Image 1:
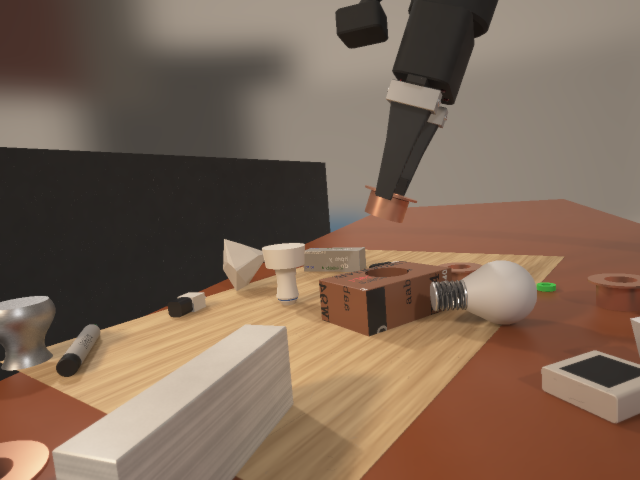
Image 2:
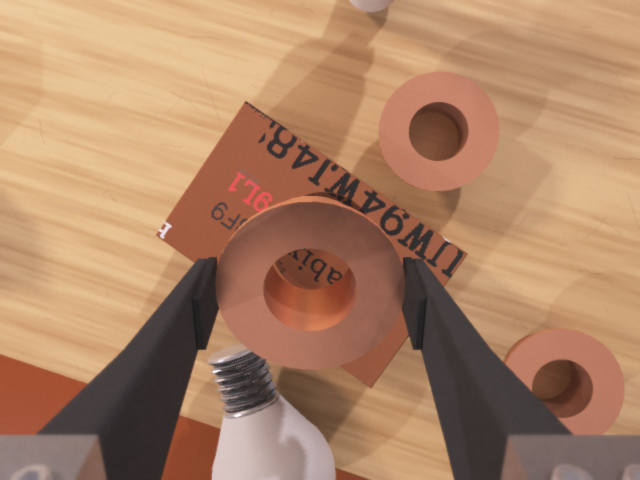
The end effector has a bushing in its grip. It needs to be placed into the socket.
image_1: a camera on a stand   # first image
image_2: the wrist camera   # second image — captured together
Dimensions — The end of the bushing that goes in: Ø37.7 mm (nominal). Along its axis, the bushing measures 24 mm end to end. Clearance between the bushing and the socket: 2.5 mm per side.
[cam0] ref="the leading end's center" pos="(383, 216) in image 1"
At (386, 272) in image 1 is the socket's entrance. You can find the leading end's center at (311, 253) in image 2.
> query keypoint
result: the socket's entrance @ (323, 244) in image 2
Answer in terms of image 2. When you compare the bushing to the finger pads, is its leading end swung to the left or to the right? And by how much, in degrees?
0 degrees
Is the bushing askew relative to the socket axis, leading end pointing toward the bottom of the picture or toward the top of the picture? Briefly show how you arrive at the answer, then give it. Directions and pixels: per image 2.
Leading end at (311, 253)
20 mm back along its center line: (310, 284)
If it were straight, that would be at (304, 259)
The difference has a component of 25.8 px toward the bottom of the picture
At about 3.65 px/mm, that's 25.8 / 3.65 = 7.1 mm
Its back end leans asin(7.1 / 20) = 21° that way, so its leading end points toward the top of the picture
Answer: up
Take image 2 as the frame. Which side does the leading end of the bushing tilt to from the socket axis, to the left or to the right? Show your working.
Leading end at (311, 253)
20 mm back along its center line: (310, 284)
If it were straight, that would be at (304, 259)
The difference has a component of 5.3 px to the right
At about 3.64 px/mm, that's 5.3 / 3.64 = 1.5 mm
Its back end leans asin(1.5 / 20) = 4° that way, so its leading end points to the left
Answer: left
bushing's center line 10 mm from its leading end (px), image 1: (386, 206)
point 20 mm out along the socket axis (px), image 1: (385, 251)
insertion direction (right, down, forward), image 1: [0.08, 0.99, 0.13]
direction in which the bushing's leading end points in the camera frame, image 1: [-0.28, 0.94, 0.18]
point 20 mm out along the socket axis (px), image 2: (319, 247)
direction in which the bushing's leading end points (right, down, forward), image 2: [0.00, -0.38, 0.92]
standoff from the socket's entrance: 53.9 mm
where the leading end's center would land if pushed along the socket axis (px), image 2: (323, 243)
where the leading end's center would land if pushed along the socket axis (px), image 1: (386, 272)
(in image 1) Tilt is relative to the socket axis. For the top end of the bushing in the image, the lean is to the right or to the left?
right
